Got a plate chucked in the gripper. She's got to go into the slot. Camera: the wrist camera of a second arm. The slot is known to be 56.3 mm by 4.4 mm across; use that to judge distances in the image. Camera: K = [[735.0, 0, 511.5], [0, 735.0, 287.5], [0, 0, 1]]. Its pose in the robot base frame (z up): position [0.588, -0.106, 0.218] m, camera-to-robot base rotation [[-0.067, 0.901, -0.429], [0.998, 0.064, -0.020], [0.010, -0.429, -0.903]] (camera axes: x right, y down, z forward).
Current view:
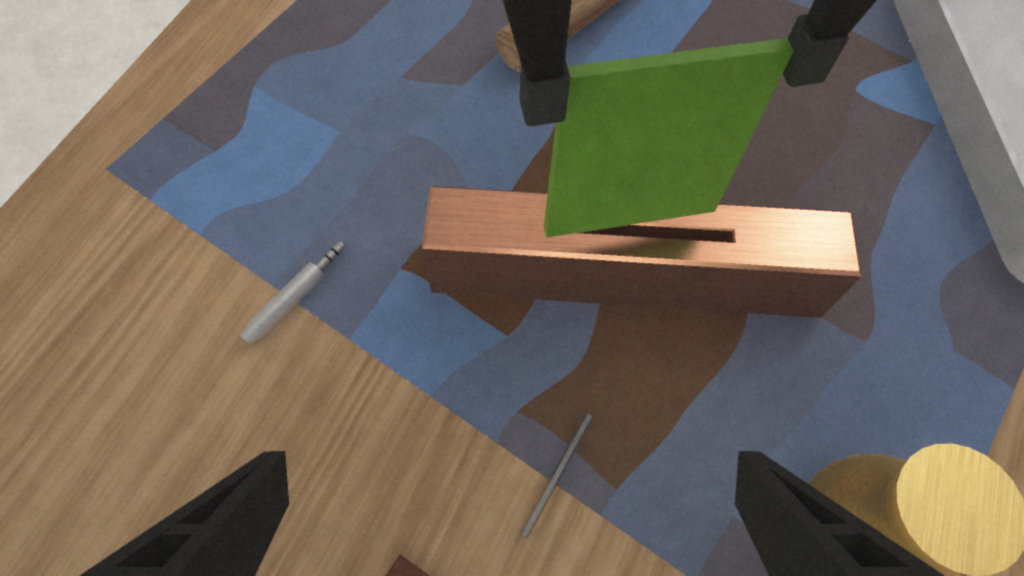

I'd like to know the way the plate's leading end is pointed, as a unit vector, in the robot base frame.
[0.04, -0.01, -1.00]

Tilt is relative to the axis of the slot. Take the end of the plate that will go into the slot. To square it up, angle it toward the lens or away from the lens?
Away from the lens

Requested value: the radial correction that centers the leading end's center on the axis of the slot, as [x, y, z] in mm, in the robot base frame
[-2.2, 8.0, 0.0]

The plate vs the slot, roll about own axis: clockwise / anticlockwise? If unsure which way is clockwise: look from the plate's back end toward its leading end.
Anticlockwise

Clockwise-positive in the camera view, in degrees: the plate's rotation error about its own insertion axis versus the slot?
-15°

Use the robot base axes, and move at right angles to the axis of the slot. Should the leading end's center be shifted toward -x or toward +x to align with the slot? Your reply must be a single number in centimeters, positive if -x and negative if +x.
0.2

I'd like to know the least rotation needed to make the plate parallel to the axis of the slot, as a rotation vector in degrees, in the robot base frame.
[1, 2, 0]

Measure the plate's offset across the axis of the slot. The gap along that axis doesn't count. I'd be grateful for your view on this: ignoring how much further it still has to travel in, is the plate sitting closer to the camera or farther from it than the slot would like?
closer

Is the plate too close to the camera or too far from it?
Too close

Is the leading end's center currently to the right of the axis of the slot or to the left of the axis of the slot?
Left

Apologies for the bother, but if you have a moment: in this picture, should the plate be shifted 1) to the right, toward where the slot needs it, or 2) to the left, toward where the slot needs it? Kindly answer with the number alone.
1
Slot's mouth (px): x=649, y=230
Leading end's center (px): x=629, y=219
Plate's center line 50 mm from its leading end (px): x=662, y=115
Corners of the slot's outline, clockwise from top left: x=565, y=219, x=733, y=230, x=734, y=241, x=564, y=231
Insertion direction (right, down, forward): [-0.01, 0.43, 0.90]
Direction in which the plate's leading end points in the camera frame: [-0.03, 0.46, 0.89]
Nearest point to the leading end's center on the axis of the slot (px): x=654, y=215
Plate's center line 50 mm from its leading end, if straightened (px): x=659, y=120
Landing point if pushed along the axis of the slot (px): x=625, y=234
